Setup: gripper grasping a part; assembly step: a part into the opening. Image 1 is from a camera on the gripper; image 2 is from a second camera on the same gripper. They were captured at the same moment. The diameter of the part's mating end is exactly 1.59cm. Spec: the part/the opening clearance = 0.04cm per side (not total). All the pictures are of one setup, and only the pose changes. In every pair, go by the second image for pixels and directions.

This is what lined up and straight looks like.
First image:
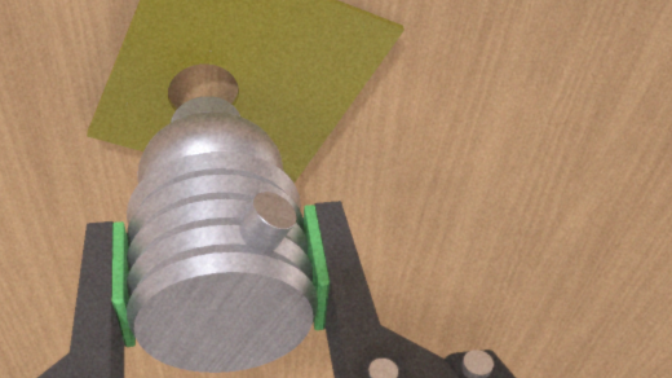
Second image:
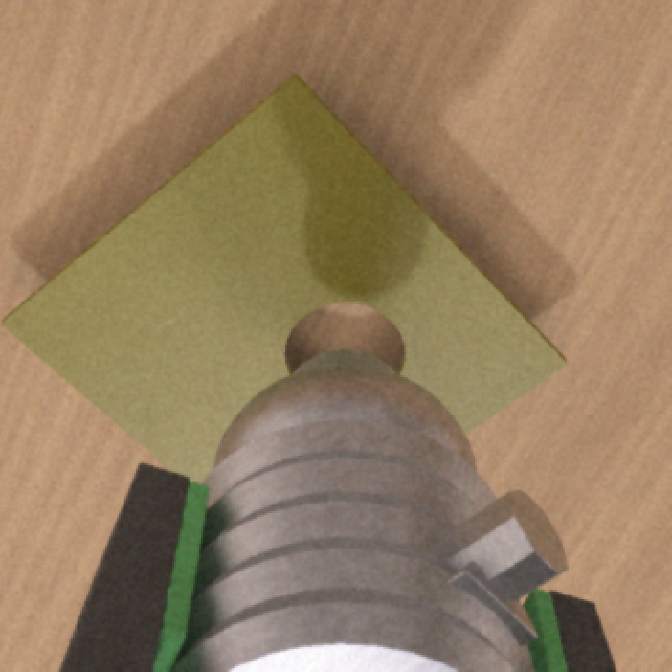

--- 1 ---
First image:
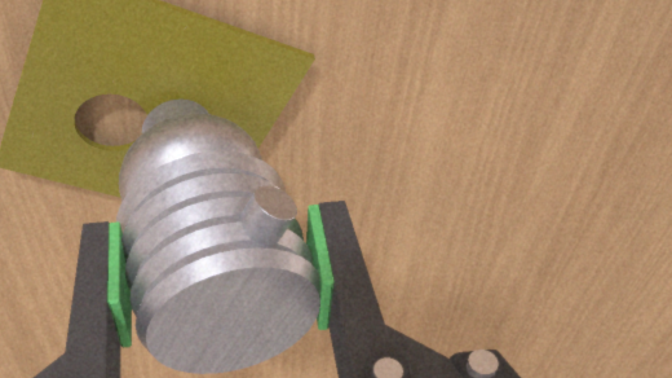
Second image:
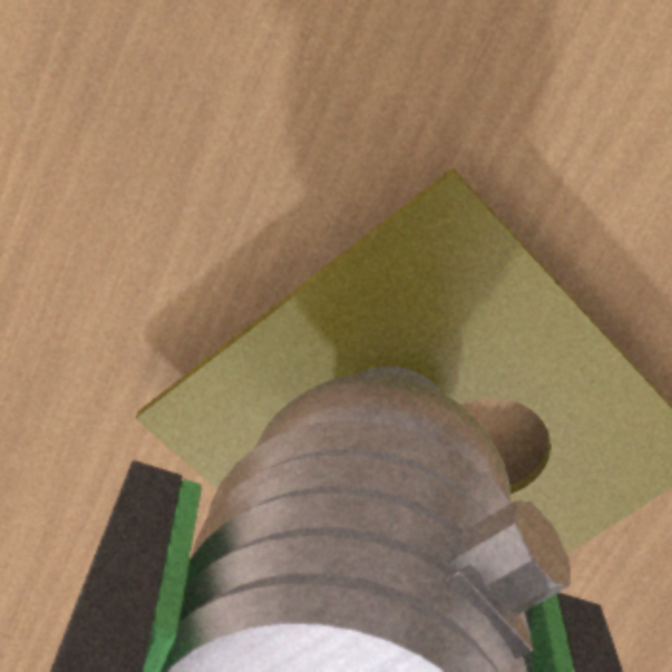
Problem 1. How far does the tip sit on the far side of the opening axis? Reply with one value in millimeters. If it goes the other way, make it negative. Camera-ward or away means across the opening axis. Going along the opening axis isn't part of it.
-8.0
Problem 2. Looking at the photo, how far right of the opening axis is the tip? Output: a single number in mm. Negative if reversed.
-12.0
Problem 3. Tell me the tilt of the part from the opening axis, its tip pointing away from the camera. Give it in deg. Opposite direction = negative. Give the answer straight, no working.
5
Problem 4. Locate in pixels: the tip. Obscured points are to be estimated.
[392, 417]
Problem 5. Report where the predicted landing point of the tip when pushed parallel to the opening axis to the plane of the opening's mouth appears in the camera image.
[392, 410]
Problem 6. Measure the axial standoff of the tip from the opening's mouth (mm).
1.5
